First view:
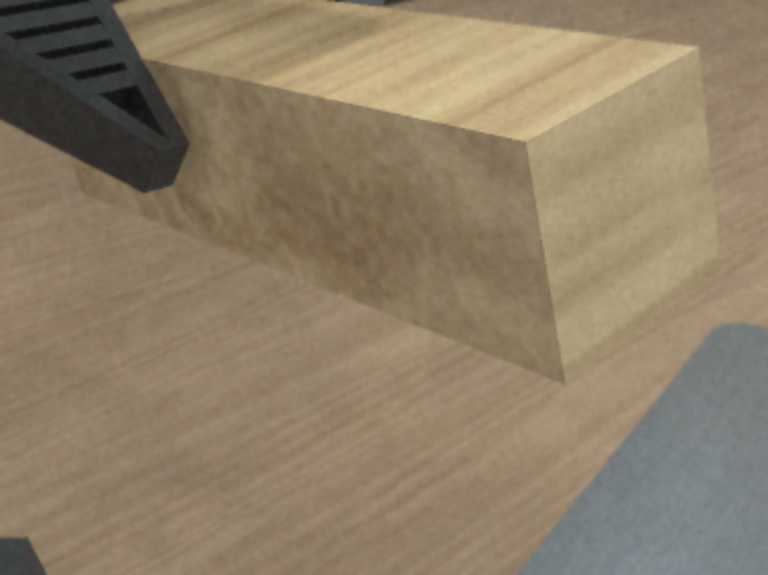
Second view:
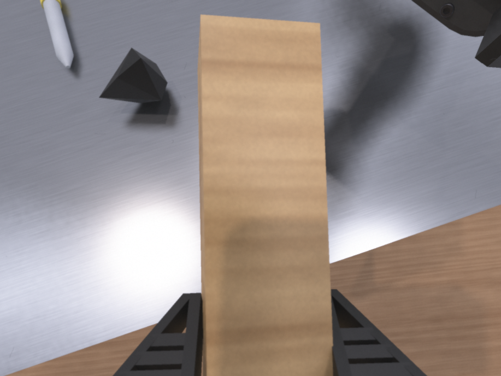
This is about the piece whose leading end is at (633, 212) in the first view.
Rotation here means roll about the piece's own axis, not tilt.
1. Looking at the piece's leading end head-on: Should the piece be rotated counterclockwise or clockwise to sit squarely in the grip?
Clockwise
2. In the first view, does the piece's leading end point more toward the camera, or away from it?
Toward
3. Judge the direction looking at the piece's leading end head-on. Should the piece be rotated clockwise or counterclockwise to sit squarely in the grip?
Clockwise
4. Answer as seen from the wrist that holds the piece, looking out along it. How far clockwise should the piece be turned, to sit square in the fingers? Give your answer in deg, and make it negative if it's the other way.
-9
